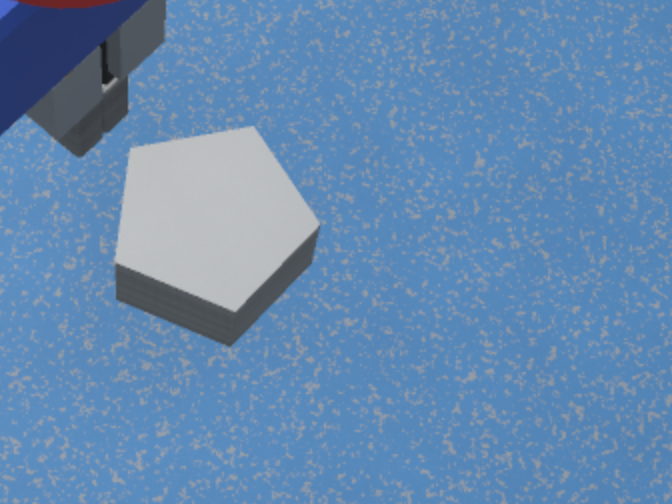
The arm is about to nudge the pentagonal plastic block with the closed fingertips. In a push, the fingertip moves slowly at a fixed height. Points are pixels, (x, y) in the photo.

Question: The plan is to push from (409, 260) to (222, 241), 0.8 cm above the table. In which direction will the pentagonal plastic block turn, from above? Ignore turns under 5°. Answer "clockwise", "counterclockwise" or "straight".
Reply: straight
